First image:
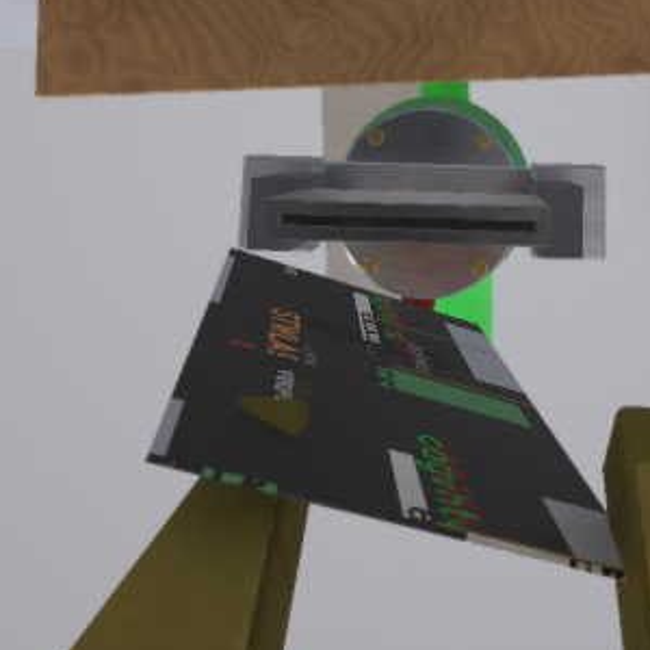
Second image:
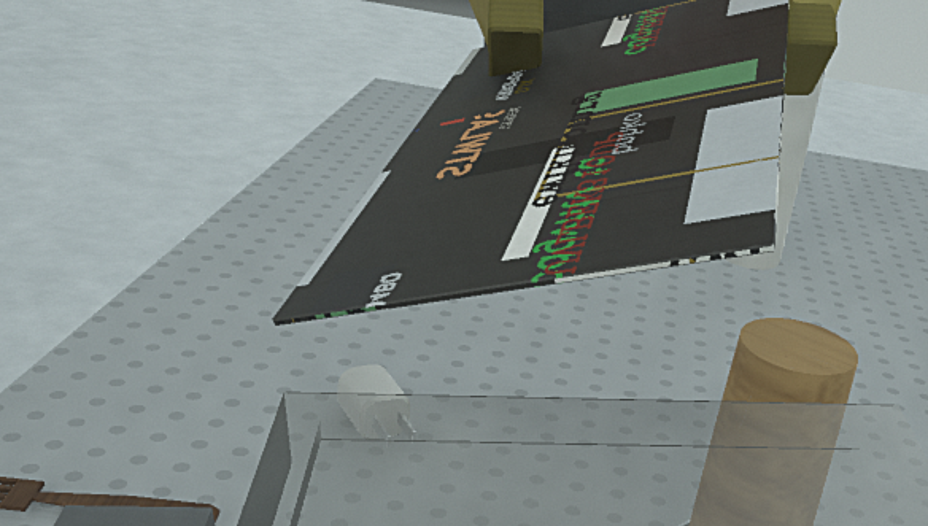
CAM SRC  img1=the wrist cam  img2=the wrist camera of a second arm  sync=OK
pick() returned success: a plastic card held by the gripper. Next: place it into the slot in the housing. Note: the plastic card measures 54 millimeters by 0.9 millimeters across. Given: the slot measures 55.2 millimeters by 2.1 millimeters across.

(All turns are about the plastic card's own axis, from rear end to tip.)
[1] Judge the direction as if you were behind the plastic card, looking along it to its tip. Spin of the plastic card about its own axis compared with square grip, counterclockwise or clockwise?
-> Clockwise
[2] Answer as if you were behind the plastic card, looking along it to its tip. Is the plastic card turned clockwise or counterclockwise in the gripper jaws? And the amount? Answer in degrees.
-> 19 degrees clockwise
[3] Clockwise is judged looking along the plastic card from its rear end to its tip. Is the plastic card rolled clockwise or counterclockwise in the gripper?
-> Clockwise
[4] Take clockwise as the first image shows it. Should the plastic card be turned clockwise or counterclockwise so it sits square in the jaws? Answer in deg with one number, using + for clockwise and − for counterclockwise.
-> -19
